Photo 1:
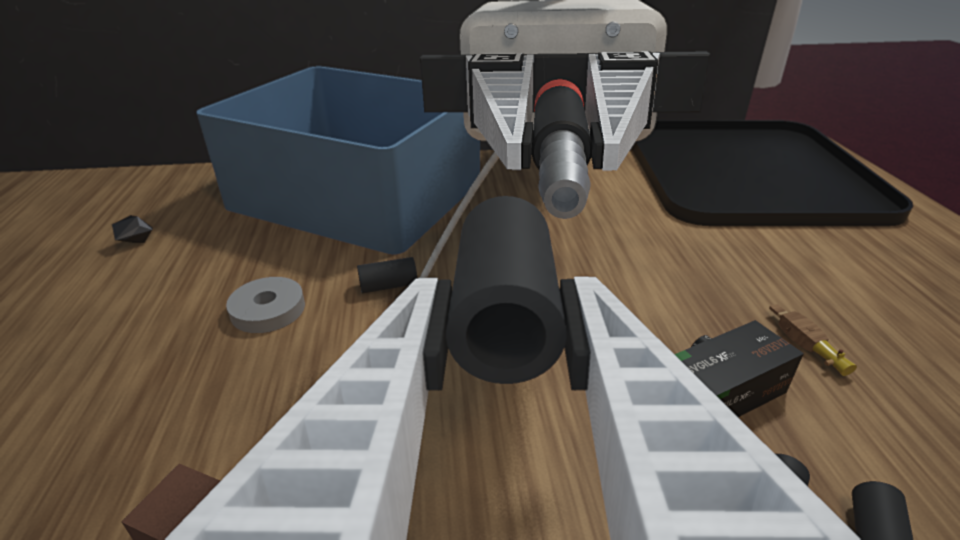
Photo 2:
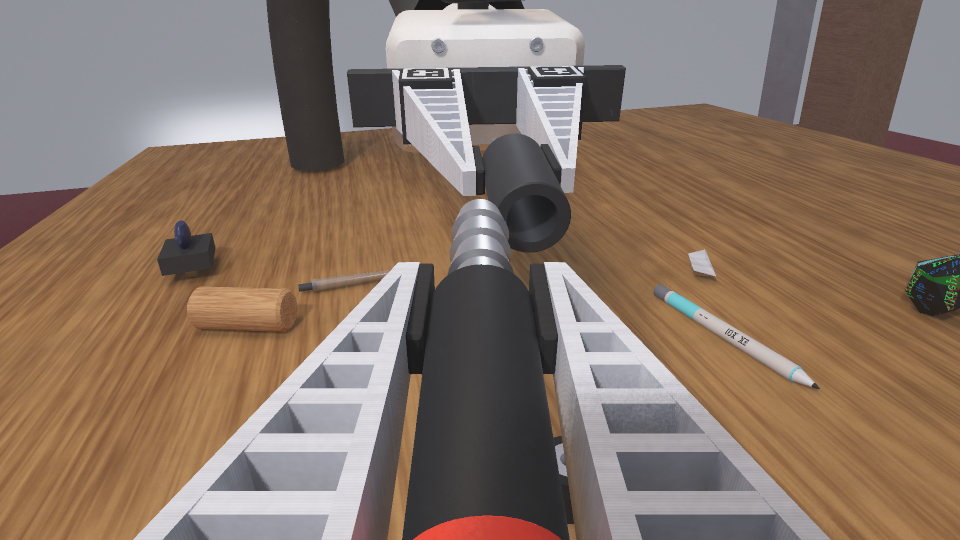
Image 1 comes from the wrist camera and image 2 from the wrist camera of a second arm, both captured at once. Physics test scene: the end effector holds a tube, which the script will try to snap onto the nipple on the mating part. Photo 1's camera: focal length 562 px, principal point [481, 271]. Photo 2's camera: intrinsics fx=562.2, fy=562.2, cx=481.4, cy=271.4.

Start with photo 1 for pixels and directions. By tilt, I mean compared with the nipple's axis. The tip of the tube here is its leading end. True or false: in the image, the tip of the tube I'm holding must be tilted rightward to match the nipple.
True
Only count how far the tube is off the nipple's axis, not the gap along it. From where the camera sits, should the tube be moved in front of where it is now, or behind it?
in front
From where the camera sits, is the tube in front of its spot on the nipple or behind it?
behind
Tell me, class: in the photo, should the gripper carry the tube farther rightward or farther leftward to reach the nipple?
It should carry it farther rightward.
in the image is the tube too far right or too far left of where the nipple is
too far left
